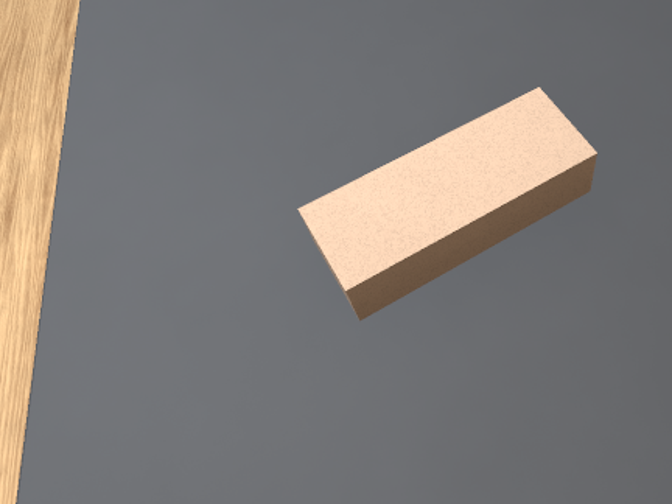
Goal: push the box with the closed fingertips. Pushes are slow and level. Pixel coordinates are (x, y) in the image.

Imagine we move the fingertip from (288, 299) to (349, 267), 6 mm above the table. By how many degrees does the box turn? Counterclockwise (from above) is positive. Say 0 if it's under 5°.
0
